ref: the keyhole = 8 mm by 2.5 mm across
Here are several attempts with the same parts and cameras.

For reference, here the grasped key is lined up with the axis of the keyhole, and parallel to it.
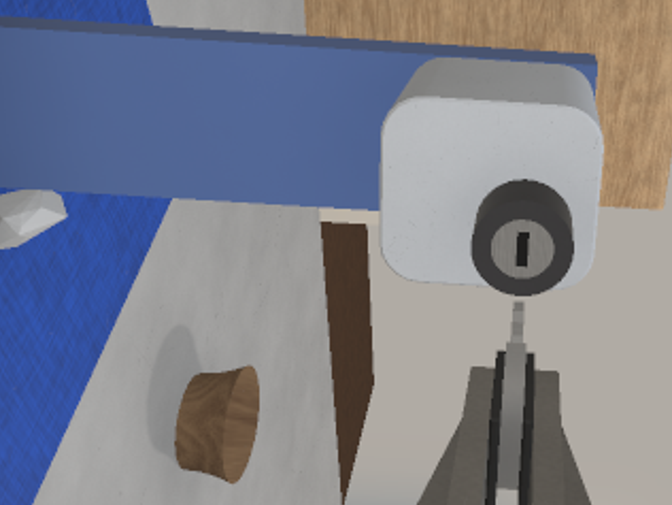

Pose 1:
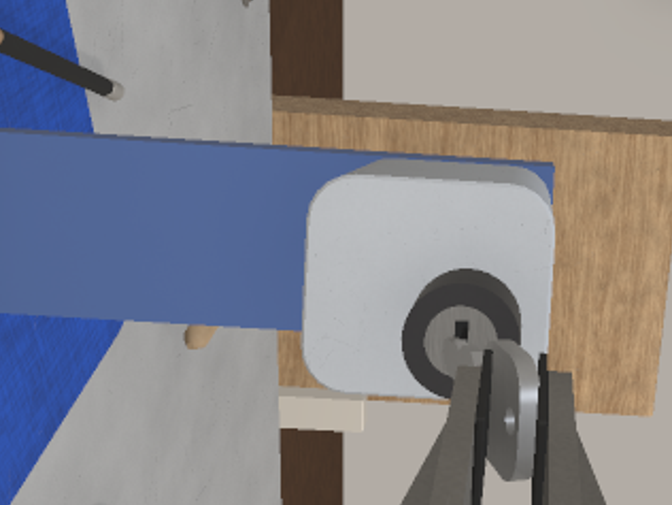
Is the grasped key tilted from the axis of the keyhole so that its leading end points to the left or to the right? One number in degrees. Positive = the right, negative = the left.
-19.1

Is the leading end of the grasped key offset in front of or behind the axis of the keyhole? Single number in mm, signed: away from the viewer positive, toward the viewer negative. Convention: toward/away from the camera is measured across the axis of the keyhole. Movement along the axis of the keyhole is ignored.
+1

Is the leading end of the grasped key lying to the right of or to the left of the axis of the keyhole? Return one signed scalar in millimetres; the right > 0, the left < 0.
-2

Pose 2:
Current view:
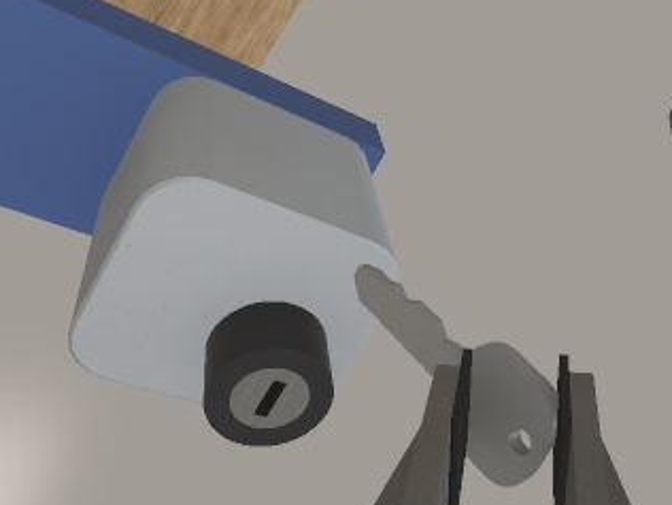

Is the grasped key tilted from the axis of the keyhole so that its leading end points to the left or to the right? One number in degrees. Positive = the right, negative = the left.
-28.6

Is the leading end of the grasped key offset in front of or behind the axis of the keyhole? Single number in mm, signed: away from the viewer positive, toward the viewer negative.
-25

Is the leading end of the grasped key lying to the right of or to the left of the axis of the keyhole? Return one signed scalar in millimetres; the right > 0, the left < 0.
+18

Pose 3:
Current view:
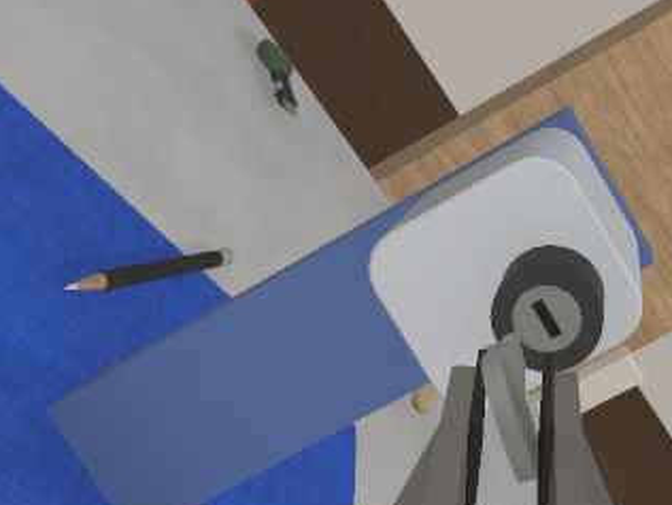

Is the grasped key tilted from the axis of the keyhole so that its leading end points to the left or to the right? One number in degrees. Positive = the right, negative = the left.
-5.0

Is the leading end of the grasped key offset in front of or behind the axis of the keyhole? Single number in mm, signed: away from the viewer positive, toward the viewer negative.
+2

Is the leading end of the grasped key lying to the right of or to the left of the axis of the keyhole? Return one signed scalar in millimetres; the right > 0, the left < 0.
-5

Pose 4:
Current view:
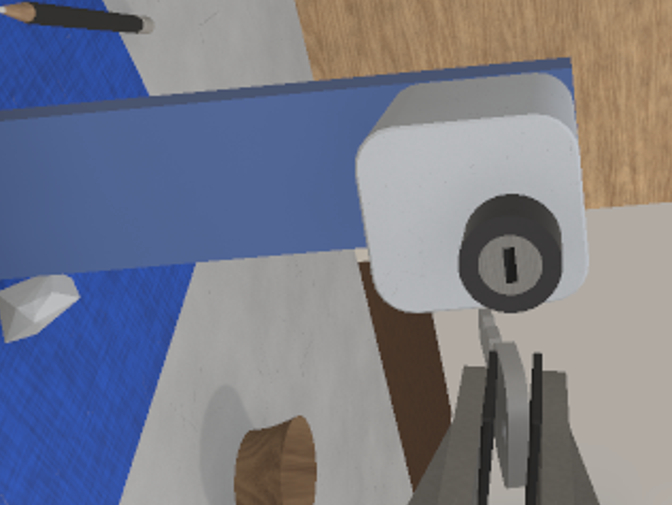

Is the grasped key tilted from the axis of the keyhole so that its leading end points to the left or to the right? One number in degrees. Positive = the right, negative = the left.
-10.0

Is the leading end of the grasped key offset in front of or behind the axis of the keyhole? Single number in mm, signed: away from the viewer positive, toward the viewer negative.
0

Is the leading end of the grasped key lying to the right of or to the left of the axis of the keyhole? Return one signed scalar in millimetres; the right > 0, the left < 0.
-4
